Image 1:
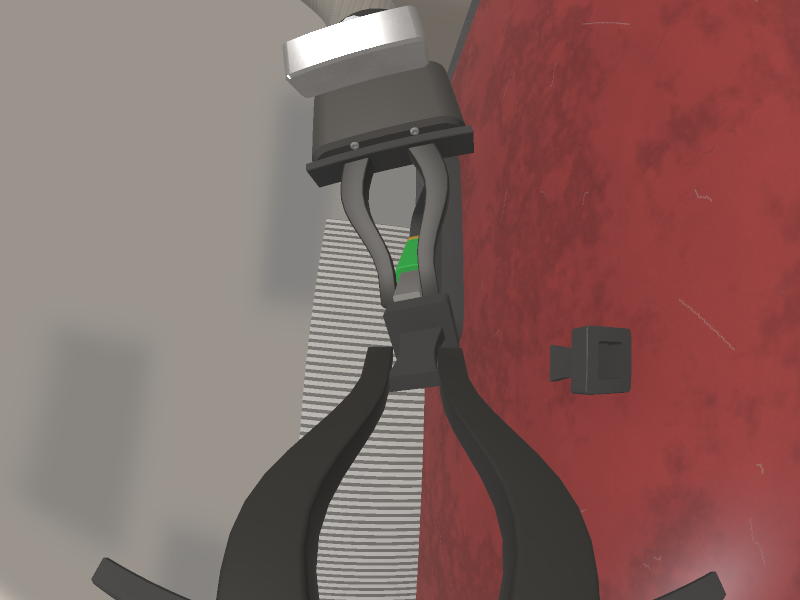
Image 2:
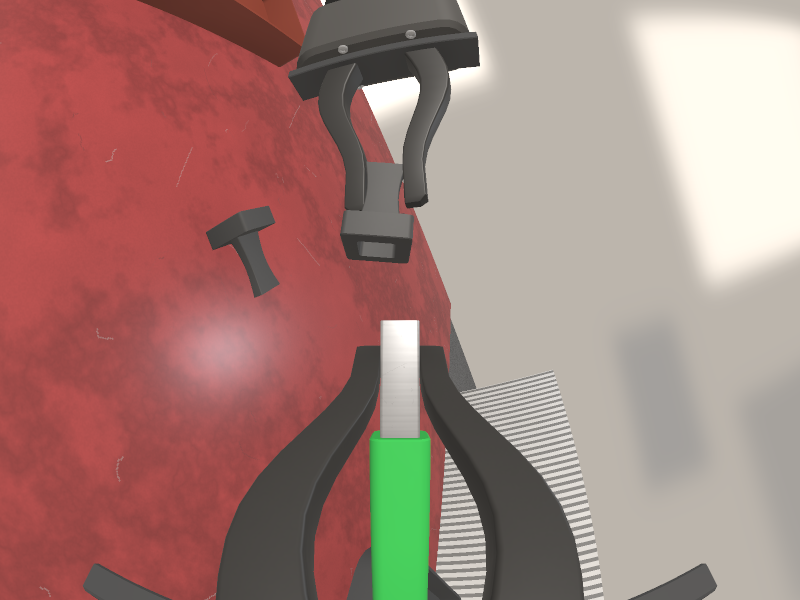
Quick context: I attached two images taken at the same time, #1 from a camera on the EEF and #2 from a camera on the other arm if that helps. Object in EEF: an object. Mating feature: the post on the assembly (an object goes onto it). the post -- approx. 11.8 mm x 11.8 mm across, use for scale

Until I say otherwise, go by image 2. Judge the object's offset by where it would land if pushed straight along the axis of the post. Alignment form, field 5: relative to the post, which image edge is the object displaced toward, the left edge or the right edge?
Left edge

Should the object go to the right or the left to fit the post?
It should go to the right.

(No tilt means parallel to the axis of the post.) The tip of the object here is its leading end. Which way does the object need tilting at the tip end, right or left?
Right
